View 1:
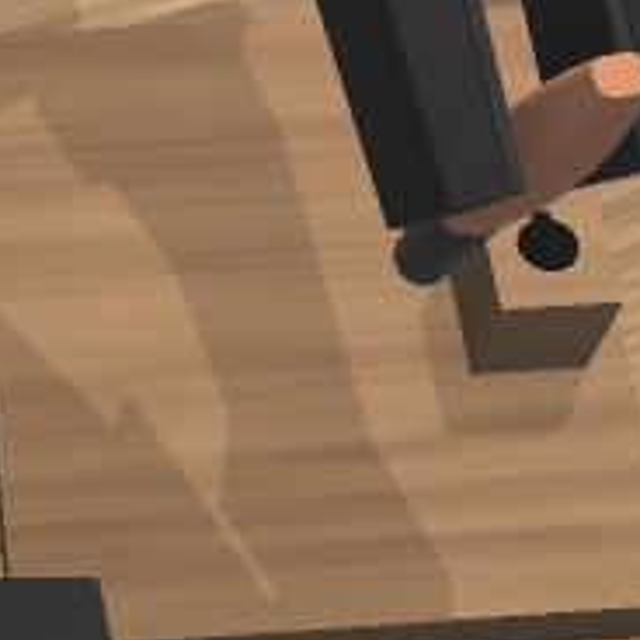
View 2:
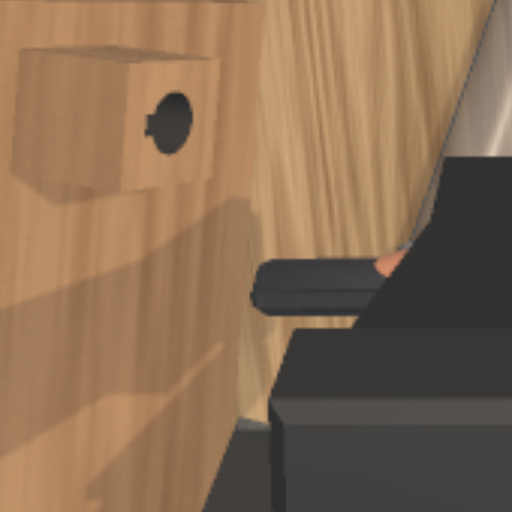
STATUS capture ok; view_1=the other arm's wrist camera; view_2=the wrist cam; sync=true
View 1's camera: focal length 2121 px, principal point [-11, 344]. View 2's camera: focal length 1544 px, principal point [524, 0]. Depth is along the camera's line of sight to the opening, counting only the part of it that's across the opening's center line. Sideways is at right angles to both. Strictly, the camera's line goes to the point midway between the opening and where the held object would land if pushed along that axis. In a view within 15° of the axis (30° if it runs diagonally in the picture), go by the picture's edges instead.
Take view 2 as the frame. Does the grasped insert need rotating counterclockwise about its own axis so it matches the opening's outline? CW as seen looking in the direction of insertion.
No
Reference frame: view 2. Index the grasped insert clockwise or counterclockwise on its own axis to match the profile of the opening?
Clockwise
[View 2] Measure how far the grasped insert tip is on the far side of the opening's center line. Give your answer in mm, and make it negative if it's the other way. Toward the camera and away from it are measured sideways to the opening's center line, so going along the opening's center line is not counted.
11
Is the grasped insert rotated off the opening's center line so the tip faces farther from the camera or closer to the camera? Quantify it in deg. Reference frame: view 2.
Closer, 9.5°
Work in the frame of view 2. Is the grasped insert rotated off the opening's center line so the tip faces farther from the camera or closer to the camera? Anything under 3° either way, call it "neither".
Closer
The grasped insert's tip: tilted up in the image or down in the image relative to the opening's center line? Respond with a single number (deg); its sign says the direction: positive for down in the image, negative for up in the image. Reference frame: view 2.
10.7
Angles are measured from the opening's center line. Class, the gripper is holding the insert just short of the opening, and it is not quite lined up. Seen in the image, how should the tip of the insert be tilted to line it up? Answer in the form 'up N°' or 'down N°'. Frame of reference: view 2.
up 10.7°
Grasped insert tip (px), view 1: [418, 261]
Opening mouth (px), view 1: [548, 244]
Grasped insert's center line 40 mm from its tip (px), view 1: [577, 116]
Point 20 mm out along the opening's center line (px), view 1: [594, 149]
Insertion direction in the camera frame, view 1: [-0.02, 0.48, 0.87]
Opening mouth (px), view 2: [172, 123]
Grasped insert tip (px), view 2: [263, 287]
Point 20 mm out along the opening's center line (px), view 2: [317, 144]
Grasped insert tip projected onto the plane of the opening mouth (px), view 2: [197, 274]
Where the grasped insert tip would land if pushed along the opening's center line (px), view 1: [401, 304]
